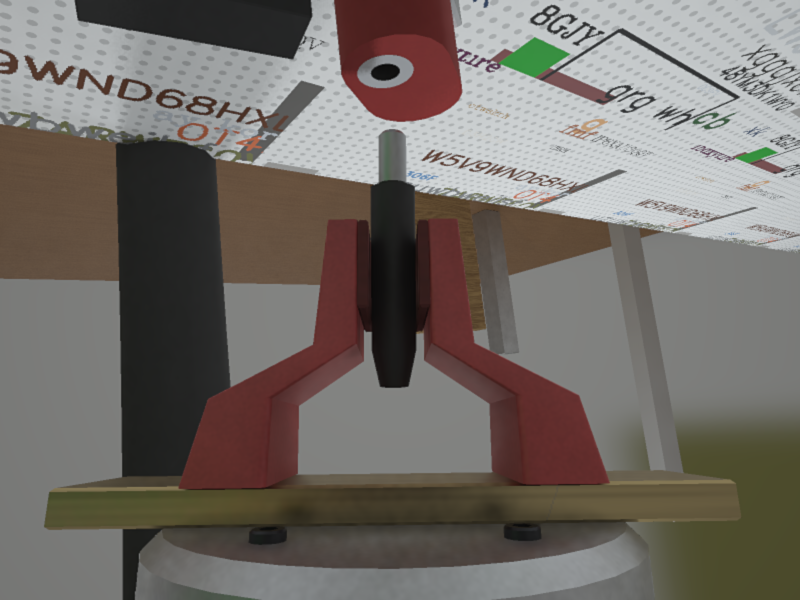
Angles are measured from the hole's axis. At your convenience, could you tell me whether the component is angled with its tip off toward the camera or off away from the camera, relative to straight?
Toward

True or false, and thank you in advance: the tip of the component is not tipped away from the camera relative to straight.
True

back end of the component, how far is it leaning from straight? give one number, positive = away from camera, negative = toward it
+6.3°

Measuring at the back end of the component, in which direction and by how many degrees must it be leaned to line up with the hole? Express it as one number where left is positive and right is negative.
-5.9°

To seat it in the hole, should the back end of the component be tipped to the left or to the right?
right
